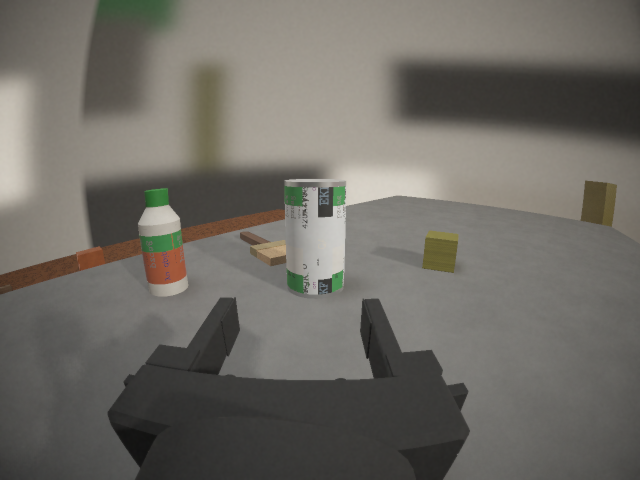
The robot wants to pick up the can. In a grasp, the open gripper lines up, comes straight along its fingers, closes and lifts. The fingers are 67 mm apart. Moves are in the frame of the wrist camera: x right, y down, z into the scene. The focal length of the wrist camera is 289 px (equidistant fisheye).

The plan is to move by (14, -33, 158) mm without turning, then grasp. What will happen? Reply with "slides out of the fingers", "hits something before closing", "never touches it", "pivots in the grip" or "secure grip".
hits something before closing

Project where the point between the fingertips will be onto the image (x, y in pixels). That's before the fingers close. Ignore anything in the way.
(322, 247)

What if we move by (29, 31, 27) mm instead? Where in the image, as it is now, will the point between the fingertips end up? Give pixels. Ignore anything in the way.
(347, 350)

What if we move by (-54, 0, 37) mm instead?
(224, 299)

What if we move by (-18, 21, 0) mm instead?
(267, 351)

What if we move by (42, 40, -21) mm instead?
(379, 398)

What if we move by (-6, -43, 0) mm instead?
(287, 235)

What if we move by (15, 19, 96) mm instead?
(324, 308)

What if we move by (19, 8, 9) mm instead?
(333, 325)
